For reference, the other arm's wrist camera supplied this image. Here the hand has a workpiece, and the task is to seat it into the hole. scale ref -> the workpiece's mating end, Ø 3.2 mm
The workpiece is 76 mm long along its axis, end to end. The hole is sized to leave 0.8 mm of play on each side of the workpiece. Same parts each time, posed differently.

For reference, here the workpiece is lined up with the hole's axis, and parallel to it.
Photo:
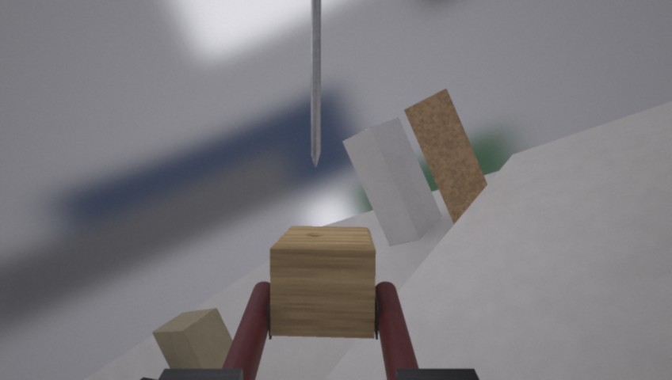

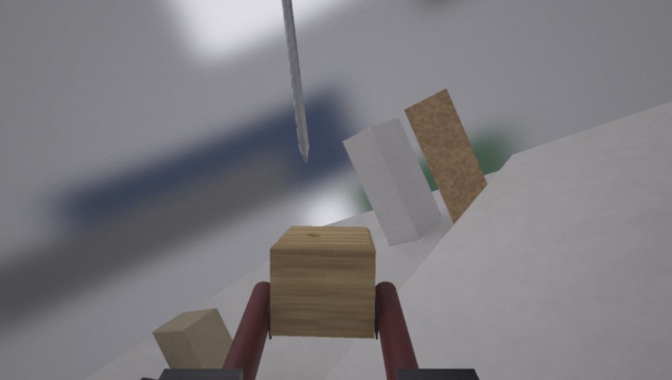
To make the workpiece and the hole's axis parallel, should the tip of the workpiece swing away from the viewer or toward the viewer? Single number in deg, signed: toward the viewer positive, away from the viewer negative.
-2
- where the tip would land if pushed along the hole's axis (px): x=305, y=236
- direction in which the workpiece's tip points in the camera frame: [0.11, 0.99, 0.05]

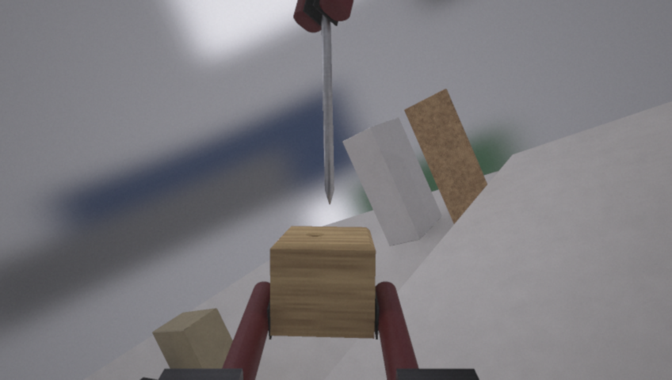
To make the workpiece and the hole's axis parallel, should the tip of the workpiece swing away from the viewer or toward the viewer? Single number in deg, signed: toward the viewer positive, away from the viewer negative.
-1
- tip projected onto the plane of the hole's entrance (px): x=329, y=232
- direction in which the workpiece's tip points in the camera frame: [0.02, 1.00, 0.06]

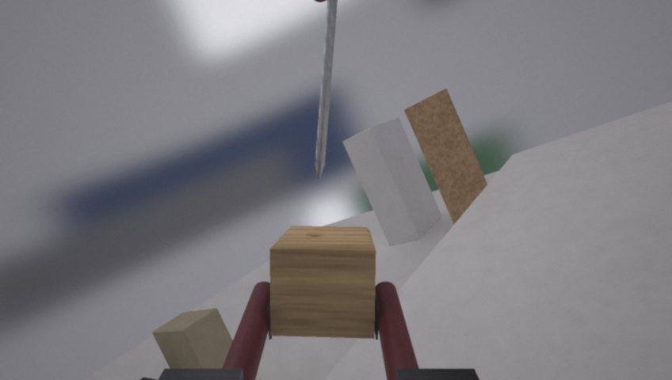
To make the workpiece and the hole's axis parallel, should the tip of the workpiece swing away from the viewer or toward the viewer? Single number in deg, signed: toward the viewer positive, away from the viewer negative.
0
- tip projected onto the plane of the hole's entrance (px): x=318, y=233
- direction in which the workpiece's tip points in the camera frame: [-0.08, 0.99, 0.08]

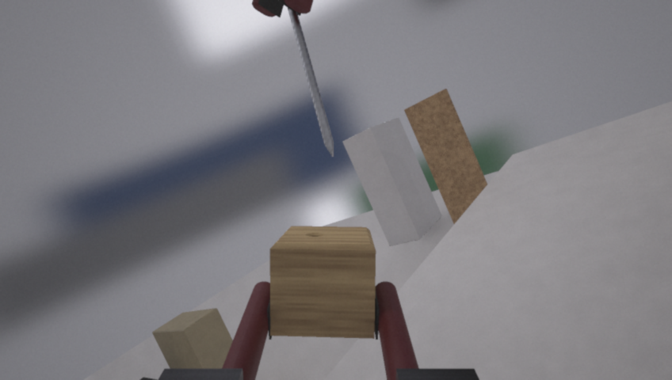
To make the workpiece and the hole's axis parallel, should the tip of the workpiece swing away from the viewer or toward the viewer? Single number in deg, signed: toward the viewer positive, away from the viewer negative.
-20
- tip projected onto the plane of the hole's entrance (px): x=332, y=232
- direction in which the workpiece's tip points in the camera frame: [0.25, 0.93, -0.25]

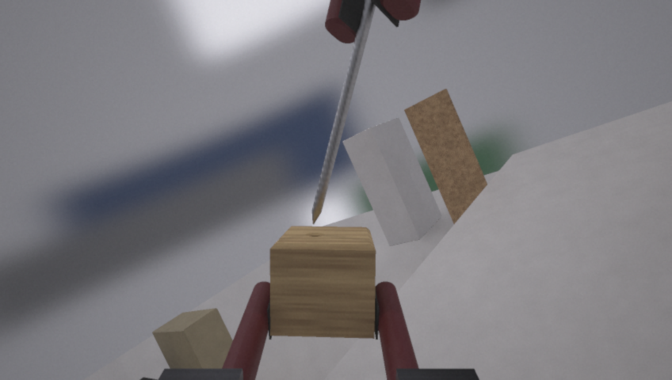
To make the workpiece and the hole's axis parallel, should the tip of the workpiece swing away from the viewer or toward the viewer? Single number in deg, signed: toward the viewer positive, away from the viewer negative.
18
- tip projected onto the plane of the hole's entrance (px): x=313, y=234
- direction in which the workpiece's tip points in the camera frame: [-0.25, 0.90, 0.35]
